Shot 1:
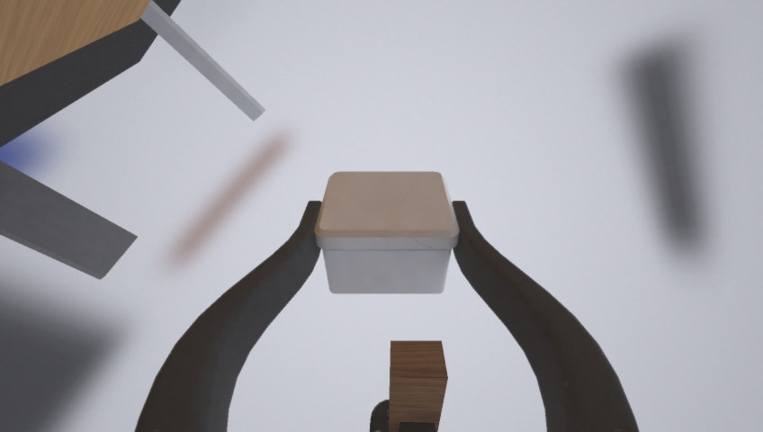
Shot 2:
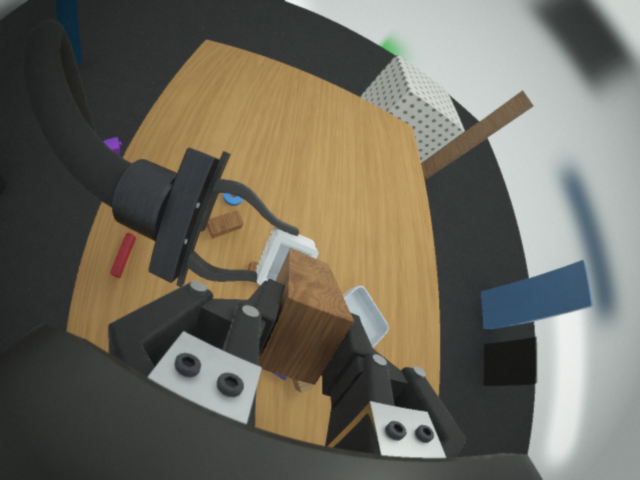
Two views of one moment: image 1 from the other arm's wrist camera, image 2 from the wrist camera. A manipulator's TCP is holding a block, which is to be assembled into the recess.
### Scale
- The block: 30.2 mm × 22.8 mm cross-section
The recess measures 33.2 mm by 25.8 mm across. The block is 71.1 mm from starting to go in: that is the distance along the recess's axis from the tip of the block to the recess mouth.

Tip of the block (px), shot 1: (417, 357)
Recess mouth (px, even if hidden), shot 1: (386, 258)
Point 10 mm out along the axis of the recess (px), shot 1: (386, 273)
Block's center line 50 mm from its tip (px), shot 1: (413, 405)
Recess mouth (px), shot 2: (287, 267)
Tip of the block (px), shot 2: (298, 279)
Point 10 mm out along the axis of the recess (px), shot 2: (288, 271)
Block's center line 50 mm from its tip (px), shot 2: (301, 327)
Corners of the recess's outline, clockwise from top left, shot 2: (280, 243), (309, 255), (293, 289), (265, 279)
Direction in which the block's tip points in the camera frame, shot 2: [-0.09, -0.21, 0.97]
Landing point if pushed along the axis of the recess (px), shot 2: (287, 245)
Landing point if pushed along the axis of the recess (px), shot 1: (427, 270)

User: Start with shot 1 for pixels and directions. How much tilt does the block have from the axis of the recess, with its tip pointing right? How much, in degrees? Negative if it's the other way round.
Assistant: 0

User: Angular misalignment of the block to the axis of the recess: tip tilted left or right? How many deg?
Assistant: 0°

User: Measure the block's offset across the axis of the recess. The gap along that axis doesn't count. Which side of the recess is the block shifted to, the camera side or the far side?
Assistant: The camera side, 5.5 mm.

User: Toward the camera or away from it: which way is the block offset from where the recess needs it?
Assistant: Toward

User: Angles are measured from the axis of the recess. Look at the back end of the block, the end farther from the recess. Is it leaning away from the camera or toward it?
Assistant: Toward it

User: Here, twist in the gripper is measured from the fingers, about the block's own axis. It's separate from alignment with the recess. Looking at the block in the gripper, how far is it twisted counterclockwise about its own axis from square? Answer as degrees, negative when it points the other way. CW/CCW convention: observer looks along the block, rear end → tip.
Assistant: 0

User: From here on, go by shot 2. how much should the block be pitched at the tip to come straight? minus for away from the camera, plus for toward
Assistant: +3°

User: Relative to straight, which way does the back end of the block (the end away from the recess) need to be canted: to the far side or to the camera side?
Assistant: Far side
